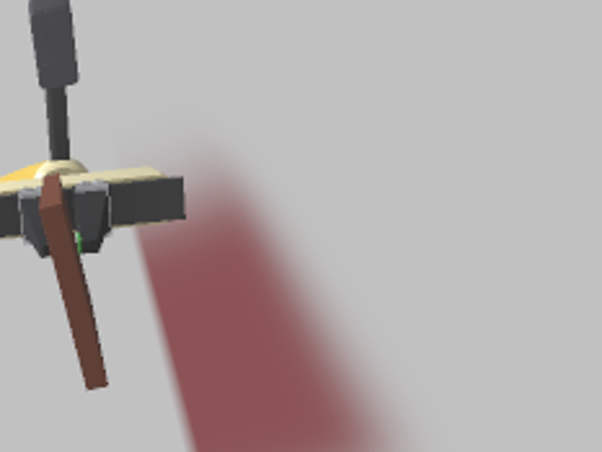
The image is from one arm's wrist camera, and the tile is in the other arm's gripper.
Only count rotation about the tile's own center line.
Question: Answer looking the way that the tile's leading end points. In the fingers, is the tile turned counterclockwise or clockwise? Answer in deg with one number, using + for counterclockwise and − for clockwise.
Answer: -9

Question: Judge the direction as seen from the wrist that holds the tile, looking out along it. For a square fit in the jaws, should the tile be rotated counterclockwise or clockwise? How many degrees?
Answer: counterclockwise, 9°

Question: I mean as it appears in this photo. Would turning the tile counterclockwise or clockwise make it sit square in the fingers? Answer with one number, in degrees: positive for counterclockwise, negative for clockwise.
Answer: -9

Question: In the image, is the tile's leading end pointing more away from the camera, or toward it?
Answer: toward

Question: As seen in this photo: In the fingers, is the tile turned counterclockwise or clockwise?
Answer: counterclockwise
